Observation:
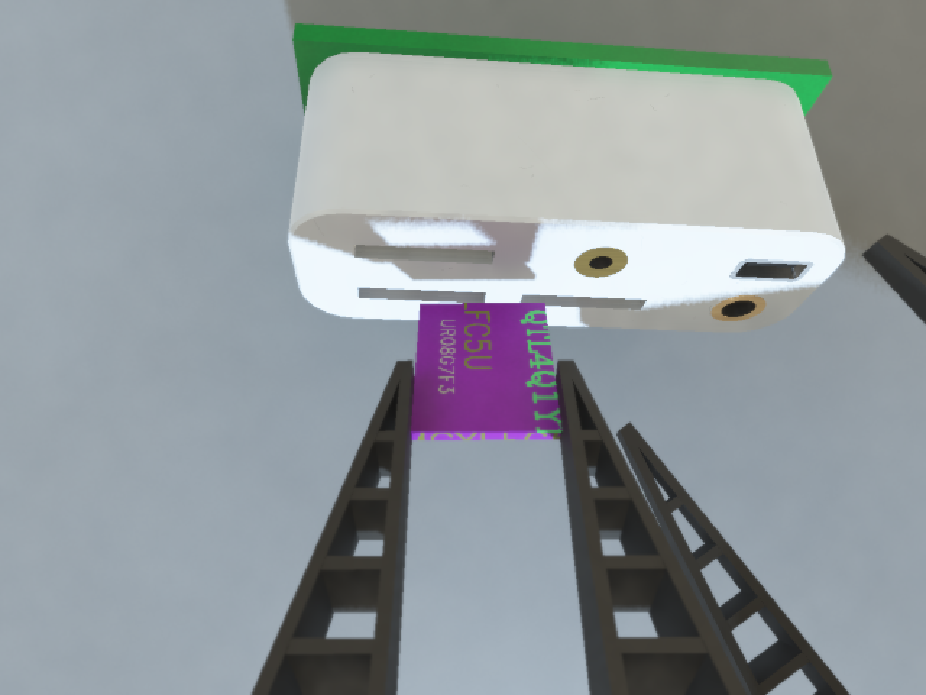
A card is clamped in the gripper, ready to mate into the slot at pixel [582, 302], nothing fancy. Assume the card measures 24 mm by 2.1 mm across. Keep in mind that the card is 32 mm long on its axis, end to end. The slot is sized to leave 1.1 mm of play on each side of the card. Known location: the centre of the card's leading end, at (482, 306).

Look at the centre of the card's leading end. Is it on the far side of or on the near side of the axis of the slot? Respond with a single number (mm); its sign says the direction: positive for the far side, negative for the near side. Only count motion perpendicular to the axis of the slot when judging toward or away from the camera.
-11.9
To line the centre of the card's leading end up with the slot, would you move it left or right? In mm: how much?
20.1 mm right
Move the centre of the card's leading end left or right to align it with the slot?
right
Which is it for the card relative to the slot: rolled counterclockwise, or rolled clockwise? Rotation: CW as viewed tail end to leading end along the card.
counterclockwise
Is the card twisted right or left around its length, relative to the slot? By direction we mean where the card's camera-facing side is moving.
left
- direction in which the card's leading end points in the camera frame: [0.00, -0.69, 0.72]
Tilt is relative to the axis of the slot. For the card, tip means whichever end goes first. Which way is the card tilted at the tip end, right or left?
Left
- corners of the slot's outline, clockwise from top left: (522, 294), (647, 299), (640, 309), (519, 304)
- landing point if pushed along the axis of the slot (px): (481, 277)
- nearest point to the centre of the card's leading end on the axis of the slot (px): (585, 329)
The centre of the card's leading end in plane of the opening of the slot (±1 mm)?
no
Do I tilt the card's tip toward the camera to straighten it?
Yes.
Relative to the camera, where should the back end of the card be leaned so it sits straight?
Away from the camera
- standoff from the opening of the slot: 6.6 mm
